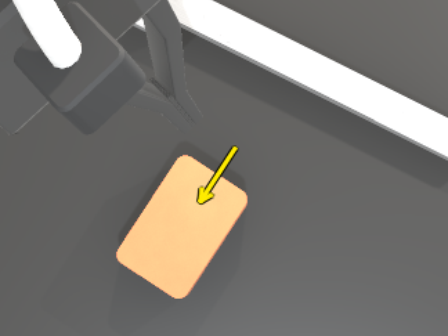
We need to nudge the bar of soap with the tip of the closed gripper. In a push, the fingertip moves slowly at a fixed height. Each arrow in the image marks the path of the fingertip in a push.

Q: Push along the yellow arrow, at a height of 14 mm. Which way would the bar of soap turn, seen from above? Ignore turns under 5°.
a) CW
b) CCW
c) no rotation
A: c
